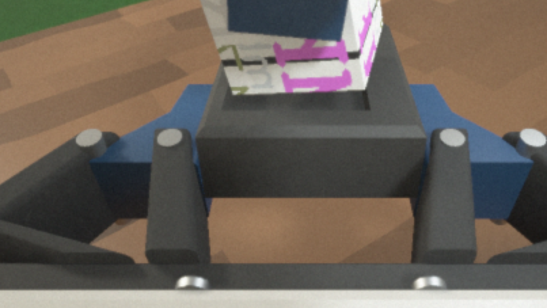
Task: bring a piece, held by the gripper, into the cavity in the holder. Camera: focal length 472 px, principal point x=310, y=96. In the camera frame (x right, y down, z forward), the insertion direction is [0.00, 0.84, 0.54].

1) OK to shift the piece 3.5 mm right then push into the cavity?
No. That move goes the wrong way. Tilt the piece's tail end 12° right, pivoting on its leading end. Twist it 14° counterclockwise, as seen from its tail end. Shift the piece 3.5 mm left. Then push it straight in.
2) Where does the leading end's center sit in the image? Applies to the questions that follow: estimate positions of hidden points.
x=313, y=60
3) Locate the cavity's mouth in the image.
x=297, y=73
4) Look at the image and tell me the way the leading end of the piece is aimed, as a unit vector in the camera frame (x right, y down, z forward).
[0.20, 0.82, 0.53]
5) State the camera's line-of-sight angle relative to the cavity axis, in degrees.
60°
